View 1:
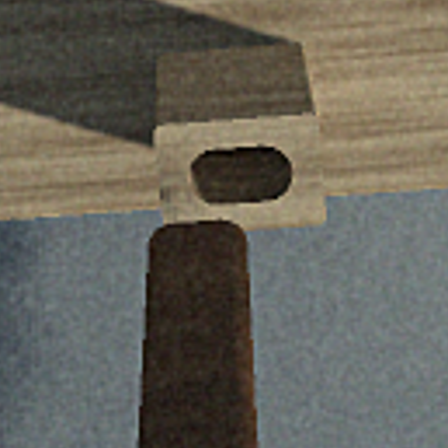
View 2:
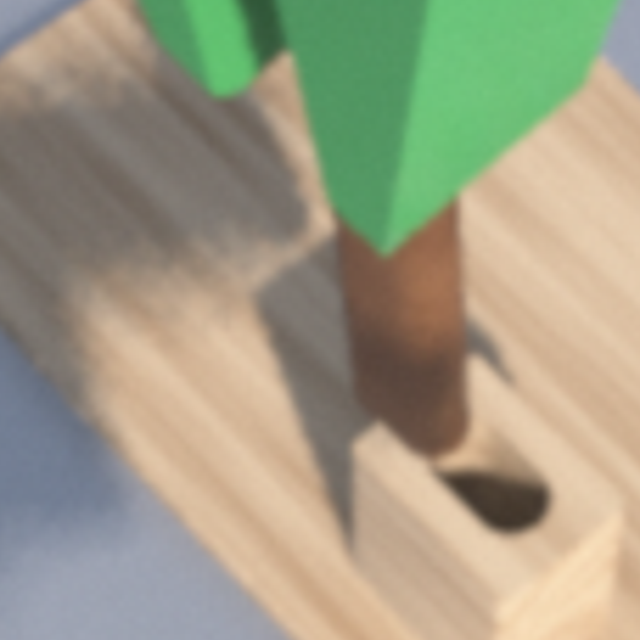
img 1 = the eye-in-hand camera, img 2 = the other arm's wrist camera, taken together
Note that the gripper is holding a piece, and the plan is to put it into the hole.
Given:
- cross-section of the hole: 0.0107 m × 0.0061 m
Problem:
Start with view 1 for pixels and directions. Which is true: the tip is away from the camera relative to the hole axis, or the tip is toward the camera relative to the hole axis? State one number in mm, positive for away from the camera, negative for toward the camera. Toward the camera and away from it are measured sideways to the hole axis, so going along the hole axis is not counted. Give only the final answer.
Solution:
+3.4

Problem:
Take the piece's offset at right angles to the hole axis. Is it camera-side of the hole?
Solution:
No.

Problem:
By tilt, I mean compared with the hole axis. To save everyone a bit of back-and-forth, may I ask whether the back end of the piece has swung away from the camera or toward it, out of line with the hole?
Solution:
Away

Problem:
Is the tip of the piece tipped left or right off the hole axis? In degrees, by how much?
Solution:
Right, 1°

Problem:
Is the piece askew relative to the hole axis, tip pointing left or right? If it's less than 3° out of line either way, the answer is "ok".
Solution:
ok
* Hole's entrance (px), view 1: (240, 175)
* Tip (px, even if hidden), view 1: (197, 241)
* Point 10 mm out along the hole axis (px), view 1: (243, 220)
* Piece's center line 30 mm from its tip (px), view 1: (197, 430)
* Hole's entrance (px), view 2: (488, 475)
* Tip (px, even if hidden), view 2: (411, 409)
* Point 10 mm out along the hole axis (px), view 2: (492, 409)
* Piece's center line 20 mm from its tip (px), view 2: (400, 269)
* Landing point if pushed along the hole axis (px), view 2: (410, 457)
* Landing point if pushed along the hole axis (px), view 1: (196, 208)

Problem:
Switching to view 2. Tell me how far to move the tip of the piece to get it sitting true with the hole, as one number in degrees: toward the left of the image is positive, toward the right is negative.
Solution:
3°

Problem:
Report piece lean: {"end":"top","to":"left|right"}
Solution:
{"end":"top","to":"left"}
